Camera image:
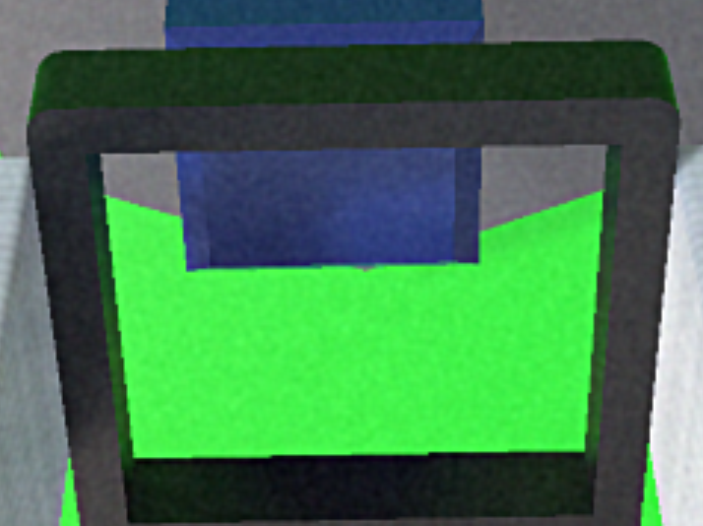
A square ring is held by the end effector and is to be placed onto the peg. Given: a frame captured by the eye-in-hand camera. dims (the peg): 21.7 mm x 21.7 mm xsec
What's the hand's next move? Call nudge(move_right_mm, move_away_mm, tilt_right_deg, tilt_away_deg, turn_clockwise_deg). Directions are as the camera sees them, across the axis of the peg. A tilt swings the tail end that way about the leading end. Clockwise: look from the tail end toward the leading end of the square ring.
nudge(-1.8, -1.3, 0, 0, 0)

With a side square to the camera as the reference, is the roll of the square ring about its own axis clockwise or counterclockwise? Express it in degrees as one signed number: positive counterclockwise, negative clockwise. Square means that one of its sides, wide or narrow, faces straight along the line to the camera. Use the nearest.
0
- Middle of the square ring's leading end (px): (356, 283)
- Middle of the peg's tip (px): (328, 168)
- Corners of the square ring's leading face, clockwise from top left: (33, 47), (669, 36), (628, 482), (91, 492)
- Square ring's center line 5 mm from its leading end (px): (357, 333)
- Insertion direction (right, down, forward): [-0.01, -0.63, 0.78]
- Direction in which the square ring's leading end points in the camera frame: [-0.01, -0.63, 0.78]
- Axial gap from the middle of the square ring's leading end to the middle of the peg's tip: 1.09 cm
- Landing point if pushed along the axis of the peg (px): (354, 182)
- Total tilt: 0 deg
